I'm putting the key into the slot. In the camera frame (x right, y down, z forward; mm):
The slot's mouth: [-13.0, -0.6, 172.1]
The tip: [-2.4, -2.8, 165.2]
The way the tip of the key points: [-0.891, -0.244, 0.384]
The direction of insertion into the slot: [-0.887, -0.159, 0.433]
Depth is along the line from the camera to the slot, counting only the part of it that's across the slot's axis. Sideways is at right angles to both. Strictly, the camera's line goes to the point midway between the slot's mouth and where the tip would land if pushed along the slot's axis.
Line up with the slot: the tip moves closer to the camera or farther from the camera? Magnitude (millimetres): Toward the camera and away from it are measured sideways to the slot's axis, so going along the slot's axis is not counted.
2 mm farther

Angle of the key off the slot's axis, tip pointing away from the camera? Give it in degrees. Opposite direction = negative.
-3

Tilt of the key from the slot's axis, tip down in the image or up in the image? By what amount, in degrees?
5° up

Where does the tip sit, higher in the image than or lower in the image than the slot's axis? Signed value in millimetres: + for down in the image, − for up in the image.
-4
